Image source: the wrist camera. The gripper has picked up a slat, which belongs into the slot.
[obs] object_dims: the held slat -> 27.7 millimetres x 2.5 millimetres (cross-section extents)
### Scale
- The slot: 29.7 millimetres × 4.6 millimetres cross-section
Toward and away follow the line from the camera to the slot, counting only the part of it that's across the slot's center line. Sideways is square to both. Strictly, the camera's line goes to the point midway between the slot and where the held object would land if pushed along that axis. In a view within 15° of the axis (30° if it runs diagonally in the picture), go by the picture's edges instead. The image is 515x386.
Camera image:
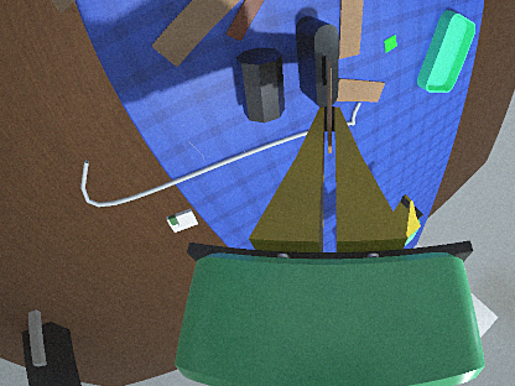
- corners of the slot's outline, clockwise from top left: (321, 56), (325, 55), (326, 84), (322, 86)
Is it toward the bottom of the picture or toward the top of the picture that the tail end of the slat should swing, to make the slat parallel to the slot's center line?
up
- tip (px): (330, 75)
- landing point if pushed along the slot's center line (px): (323, 70)
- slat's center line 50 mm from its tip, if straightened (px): (368, 102)
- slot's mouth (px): (324, 71)
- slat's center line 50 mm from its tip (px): (329, 110)
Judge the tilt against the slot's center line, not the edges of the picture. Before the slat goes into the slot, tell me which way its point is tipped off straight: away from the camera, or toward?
Away
